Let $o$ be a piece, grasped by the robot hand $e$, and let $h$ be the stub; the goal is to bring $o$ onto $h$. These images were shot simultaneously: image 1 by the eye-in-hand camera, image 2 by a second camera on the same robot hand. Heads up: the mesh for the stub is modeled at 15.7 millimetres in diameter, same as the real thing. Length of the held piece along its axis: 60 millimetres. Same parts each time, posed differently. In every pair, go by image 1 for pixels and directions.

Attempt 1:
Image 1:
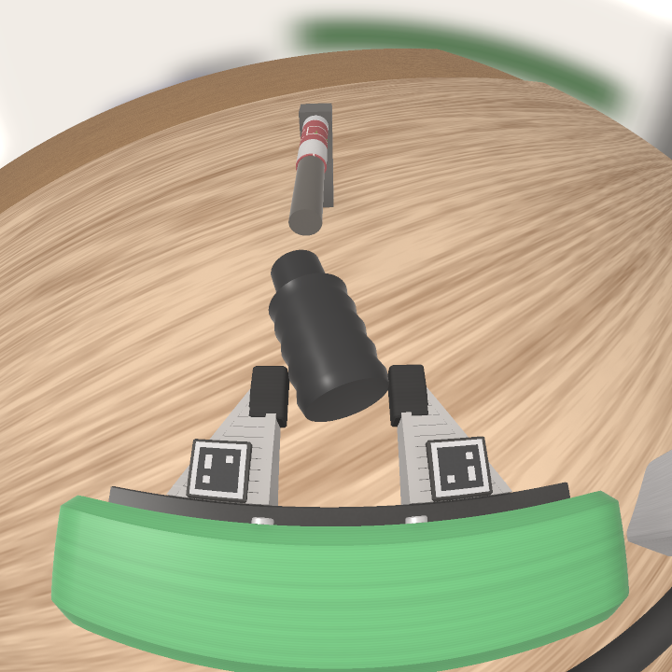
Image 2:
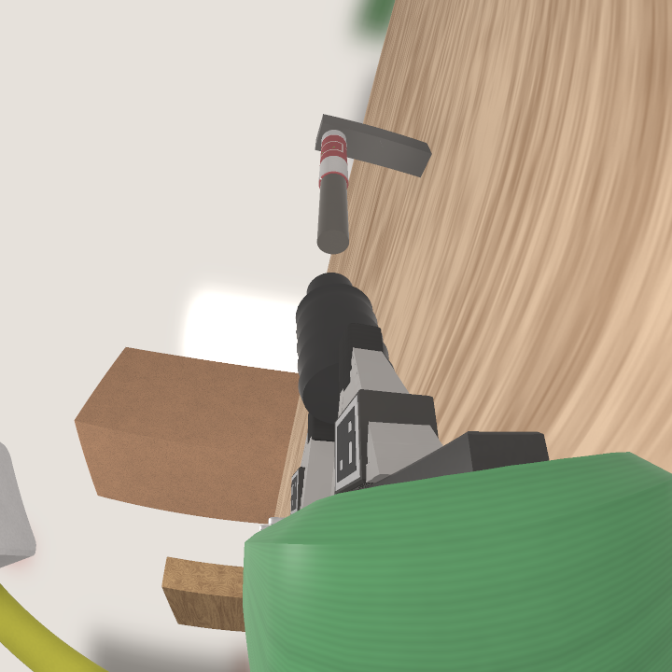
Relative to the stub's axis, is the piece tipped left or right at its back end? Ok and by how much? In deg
Right, 19 degrees
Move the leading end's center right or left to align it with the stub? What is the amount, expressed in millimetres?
Right, 2.3 mm
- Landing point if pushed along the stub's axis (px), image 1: (300, 222)

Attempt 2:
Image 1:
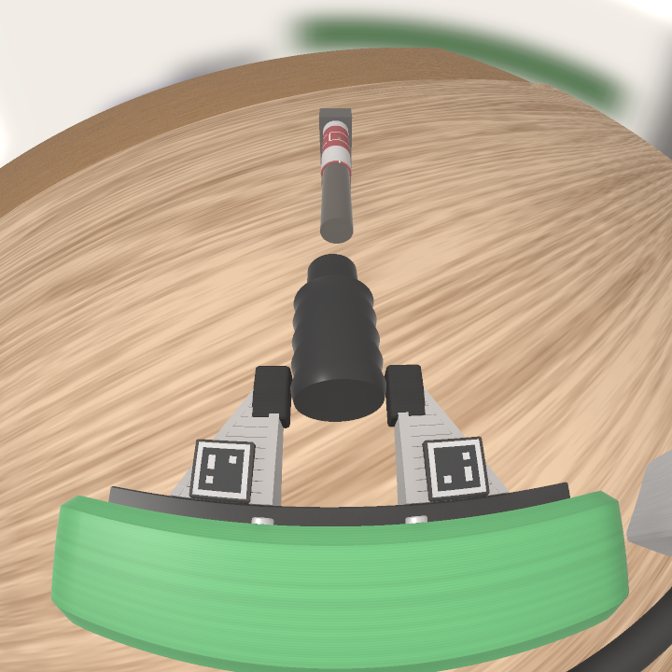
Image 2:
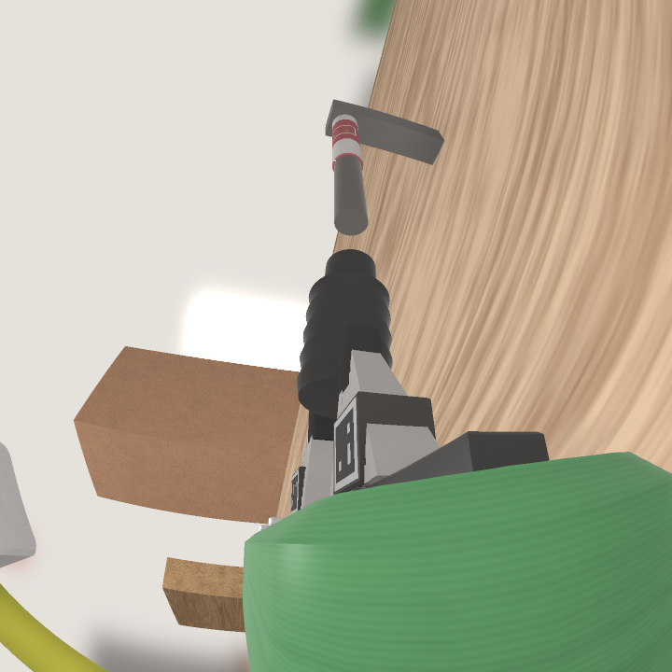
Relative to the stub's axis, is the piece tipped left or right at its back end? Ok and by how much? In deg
Right, 2 degrees
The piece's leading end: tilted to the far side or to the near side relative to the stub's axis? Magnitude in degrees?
Far side, 5 degrees
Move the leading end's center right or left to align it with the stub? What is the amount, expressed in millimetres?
Right, 2.1 mm
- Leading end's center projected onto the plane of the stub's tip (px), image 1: (332, 230)

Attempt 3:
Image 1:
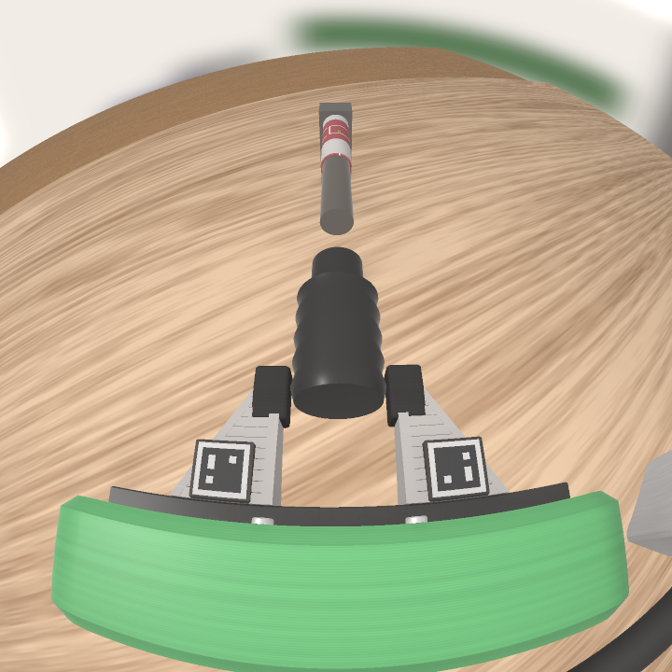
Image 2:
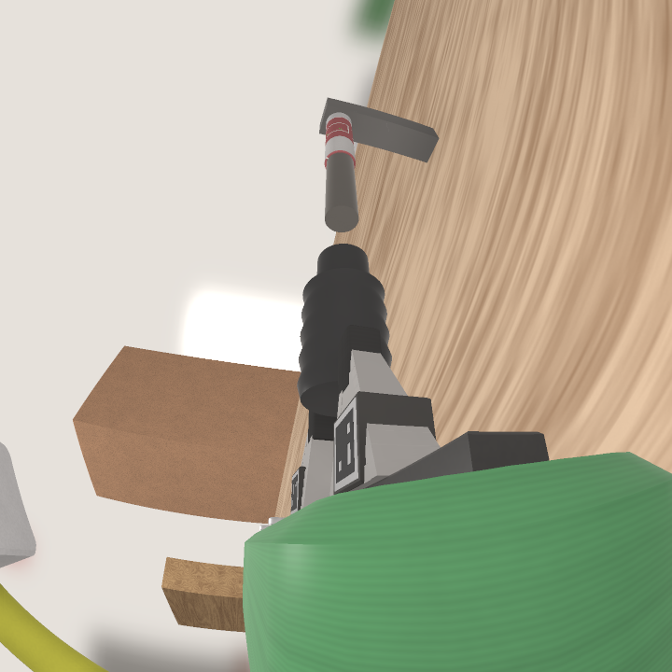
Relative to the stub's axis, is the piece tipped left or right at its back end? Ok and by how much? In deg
0 degrees
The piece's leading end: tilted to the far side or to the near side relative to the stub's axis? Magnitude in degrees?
0 degrees
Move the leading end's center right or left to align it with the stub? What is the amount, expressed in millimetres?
0.0 mm
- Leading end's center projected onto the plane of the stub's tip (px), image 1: (336, 222)

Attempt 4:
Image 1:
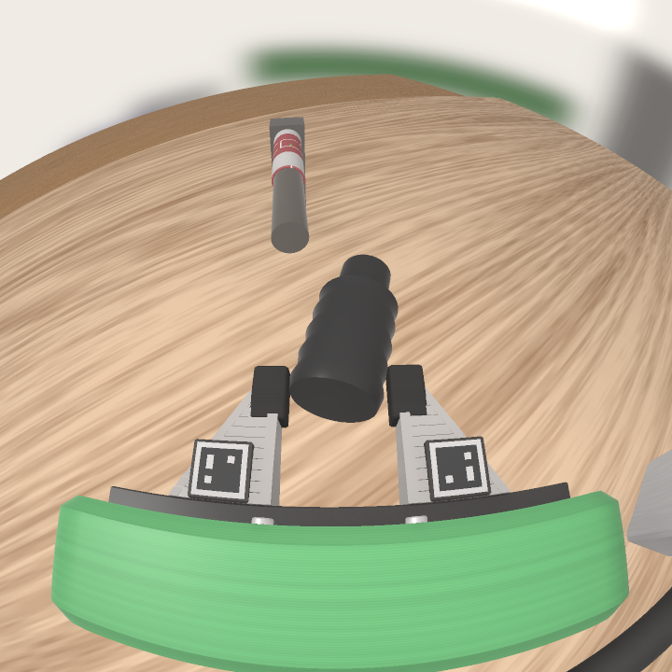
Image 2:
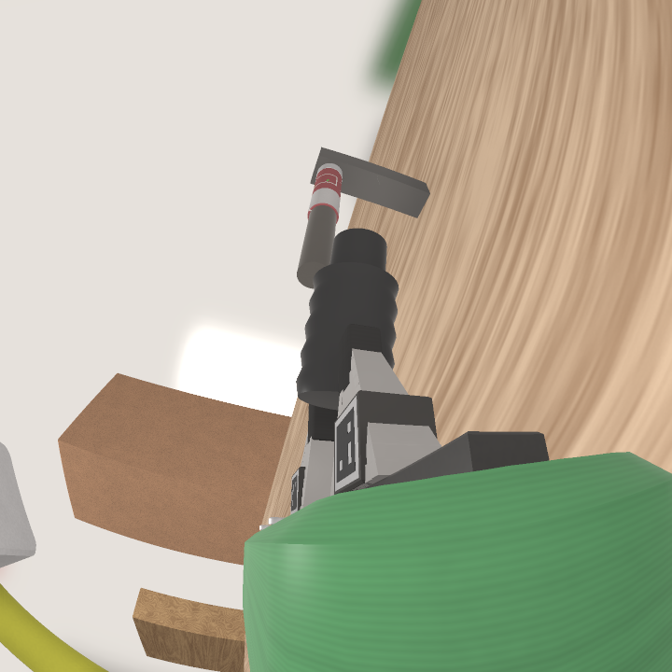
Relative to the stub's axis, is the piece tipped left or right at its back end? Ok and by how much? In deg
Left, 20 degrees
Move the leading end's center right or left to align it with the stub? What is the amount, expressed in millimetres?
Left, 28.3 mm
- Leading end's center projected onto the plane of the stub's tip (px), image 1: (361, 255)

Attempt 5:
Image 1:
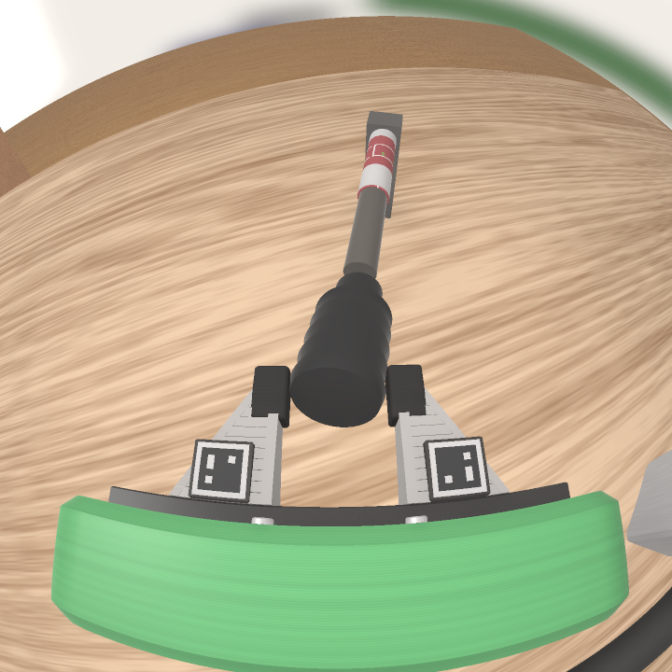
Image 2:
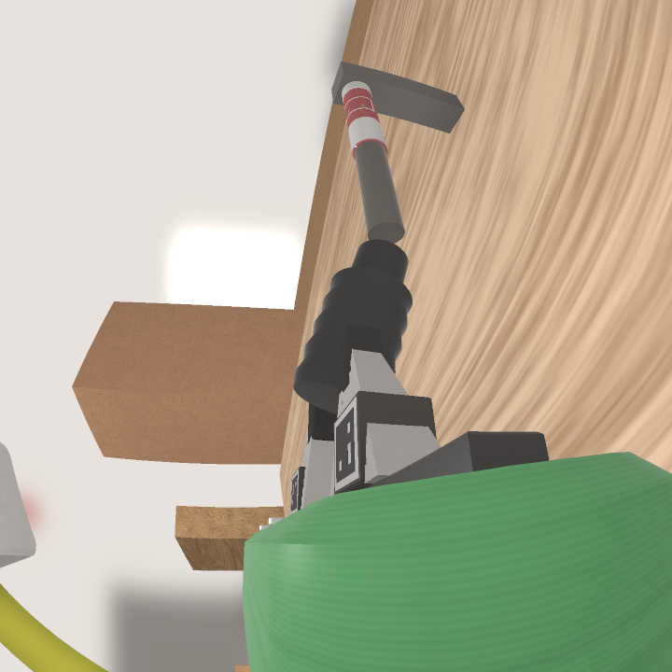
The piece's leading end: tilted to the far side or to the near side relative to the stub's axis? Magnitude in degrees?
Far side, 22 degrees
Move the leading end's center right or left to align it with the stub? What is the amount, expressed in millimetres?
Left, 1.1 mm
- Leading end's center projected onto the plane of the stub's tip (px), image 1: (363, 267)

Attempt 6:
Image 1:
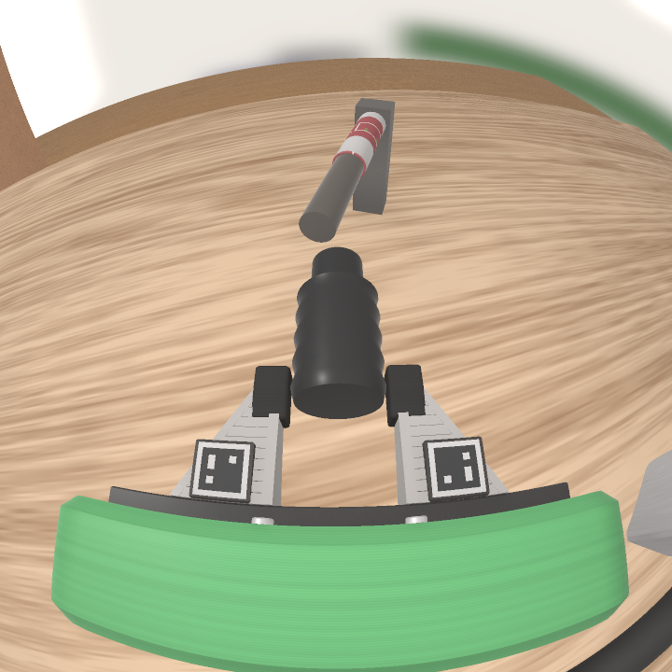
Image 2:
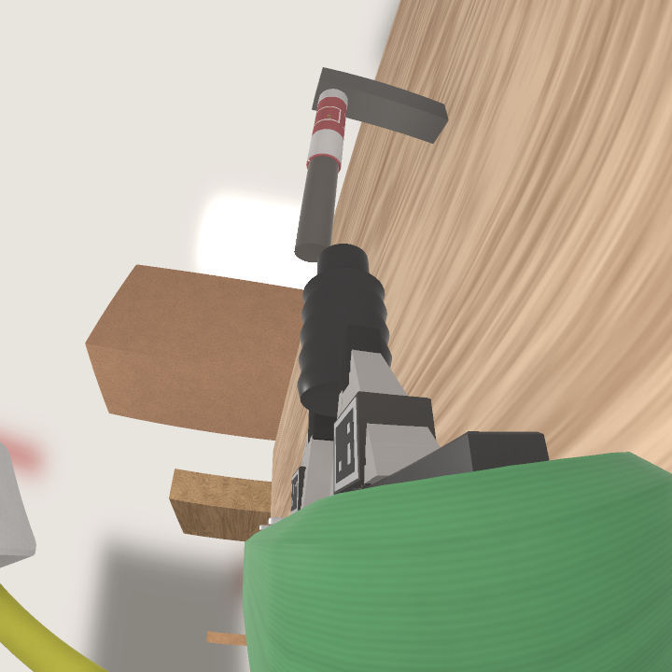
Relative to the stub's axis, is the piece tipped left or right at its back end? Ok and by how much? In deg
Right, 15 degrees
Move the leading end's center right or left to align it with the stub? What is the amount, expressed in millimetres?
Left, 13.6 mm
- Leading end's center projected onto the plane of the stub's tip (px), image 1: (342, 252)
